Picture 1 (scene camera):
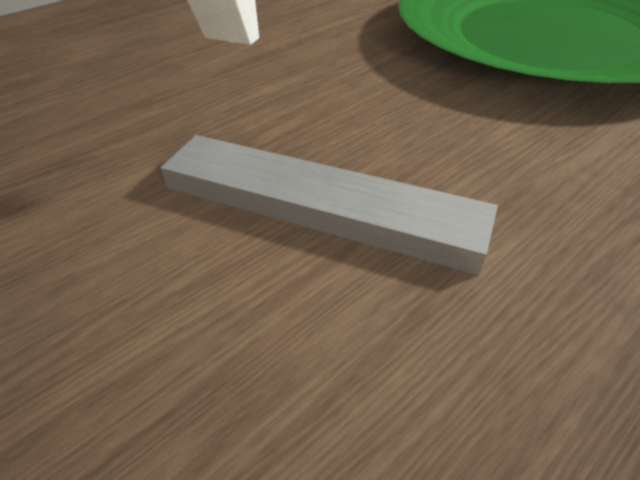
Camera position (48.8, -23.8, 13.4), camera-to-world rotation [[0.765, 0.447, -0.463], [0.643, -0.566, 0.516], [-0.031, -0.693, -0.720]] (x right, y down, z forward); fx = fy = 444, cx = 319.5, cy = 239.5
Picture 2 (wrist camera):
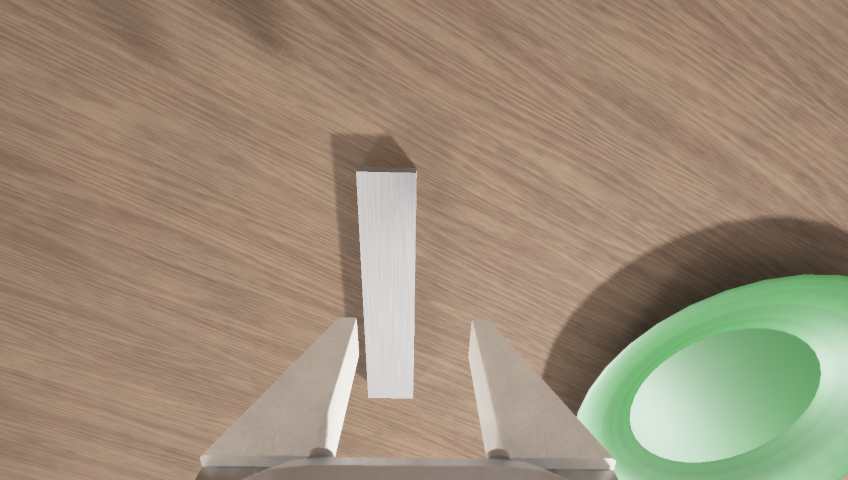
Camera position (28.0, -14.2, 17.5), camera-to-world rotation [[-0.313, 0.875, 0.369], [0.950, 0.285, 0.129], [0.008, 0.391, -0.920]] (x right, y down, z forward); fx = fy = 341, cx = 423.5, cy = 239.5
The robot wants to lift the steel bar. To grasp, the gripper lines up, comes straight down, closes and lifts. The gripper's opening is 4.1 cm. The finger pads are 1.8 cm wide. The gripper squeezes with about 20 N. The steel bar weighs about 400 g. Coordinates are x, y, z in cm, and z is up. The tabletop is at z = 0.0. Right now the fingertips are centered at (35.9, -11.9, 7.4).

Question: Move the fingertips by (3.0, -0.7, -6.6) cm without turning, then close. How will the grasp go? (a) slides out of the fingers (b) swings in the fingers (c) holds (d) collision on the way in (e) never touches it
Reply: c

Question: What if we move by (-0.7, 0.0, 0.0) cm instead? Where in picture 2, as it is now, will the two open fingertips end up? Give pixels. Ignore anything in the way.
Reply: (363, 321) and (478, 323)
